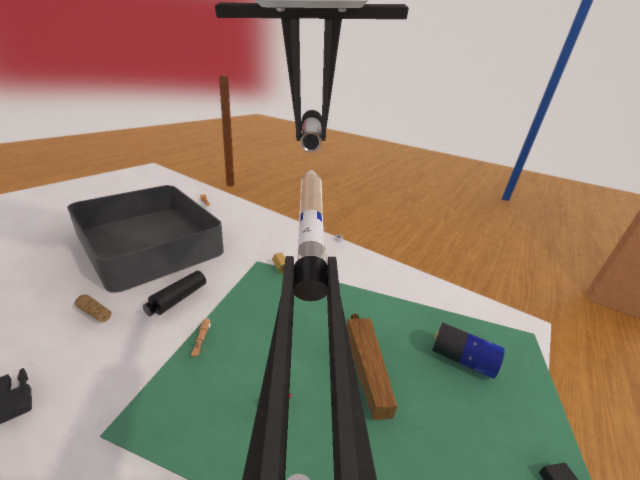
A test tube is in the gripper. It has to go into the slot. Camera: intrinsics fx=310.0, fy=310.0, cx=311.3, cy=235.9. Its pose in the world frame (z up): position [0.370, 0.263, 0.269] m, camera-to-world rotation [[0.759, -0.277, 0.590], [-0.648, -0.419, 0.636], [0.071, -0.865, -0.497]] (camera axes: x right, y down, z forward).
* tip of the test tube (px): (311, 172)
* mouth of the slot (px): (310, 142)
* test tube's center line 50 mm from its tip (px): (311, 230)
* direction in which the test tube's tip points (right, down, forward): [0.00, -0.69, 0.72]
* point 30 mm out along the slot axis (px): (310, 157)
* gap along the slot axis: 56 mm
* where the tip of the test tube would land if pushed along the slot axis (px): (312, 141)

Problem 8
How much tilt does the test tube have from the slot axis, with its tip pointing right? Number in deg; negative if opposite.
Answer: -1

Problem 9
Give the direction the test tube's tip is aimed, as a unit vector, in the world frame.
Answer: [0.62, 0.75, 0.24]

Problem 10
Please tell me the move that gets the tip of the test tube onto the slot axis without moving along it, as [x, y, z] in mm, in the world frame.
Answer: [-0.8, 0.8, -0.7]

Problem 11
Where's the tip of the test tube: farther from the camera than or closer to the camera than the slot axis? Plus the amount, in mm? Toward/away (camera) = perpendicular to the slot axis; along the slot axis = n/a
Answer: closer, 1 mm

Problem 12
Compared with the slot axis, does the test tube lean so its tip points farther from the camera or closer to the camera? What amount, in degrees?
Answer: closer, 9°
